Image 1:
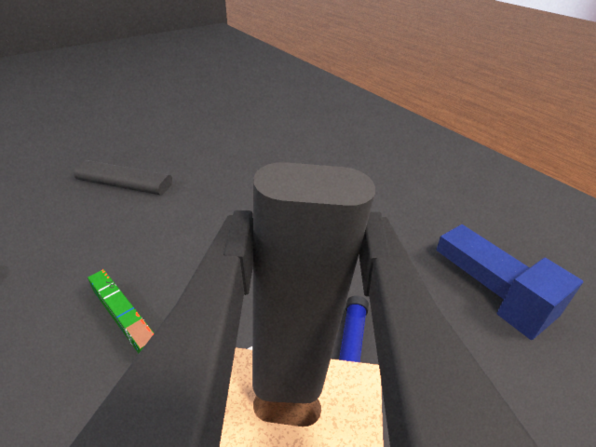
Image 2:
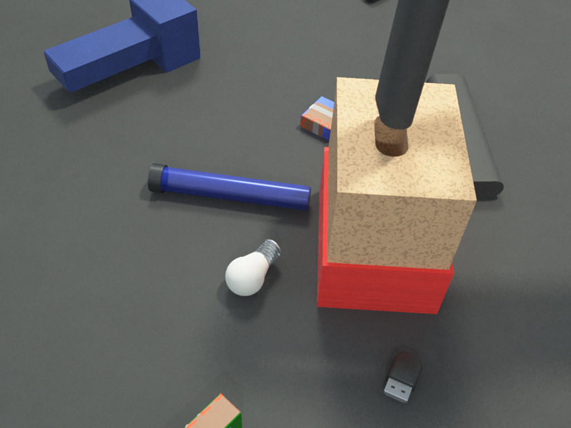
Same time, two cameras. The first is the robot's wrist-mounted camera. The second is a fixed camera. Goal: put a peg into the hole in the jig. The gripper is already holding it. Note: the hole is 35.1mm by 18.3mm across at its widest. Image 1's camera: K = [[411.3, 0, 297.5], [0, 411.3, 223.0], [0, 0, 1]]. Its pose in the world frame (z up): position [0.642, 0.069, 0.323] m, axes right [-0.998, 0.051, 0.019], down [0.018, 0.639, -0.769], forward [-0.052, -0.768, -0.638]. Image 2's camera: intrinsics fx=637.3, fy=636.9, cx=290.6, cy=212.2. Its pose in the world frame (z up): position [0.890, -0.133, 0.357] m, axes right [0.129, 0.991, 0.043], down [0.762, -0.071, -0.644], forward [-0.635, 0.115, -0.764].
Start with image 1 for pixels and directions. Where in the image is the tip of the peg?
[287, 384]
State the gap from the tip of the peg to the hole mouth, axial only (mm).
18.2 mm
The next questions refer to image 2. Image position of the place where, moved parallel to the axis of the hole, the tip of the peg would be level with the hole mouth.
[387, 134]
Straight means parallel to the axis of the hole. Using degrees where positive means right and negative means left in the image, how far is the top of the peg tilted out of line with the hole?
2°
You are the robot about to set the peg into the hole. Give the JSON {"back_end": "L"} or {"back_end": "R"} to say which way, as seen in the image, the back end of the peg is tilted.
{"back_end": "R"}
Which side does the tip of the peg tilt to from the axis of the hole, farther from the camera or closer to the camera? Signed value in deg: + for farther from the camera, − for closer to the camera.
-4
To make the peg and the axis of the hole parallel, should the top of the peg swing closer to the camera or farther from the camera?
Closer
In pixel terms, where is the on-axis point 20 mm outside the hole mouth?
[397, 106]
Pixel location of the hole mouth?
[391, 134]
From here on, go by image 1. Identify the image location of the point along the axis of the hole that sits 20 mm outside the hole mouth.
[287, 386]
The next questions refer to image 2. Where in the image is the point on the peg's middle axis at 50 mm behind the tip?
[416, 25]
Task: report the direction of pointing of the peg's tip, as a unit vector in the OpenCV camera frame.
[-0.10, 0.69, 0.72]
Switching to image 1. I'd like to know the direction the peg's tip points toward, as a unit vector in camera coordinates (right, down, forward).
[-0.08, 0.72, 0.69]
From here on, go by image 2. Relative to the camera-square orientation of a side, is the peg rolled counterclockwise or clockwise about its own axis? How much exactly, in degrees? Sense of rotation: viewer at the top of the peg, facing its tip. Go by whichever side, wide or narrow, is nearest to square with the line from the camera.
Counterclockwise, 19 degrees
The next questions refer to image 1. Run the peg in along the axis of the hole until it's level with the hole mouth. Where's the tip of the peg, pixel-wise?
[287, 403]
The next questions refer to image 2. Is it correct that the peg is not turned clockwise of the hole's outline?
Yes
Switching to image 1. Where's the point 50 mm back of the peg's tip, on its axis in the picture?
[295, 328]
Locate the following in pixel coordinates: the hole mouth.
[287, 406]
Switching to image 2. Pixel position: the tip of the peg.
[393, 109]
